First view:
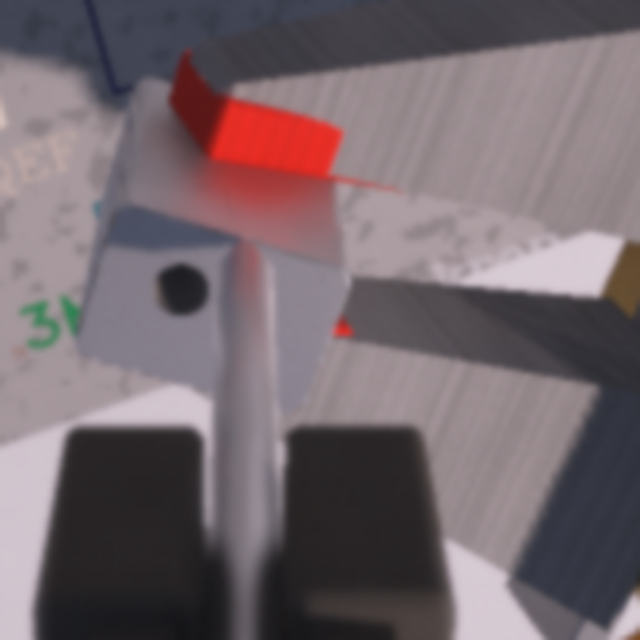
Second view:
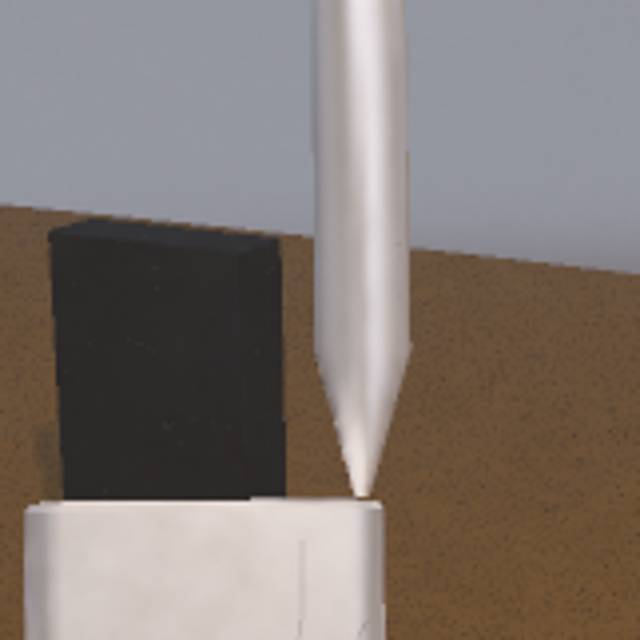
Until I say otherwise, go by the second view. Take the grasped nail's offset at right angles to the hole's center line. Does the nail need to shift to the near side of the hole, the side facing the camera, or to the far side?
far

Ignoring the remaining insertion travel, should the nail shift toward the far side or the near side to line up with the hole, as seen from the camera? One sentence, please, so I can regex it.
It should shift toward the far side.

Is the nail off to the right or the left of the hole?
It's off to the right.

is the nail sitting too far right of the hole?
yes

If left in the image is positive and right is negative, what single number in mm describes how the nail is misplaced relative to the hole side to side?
-6.2 mm
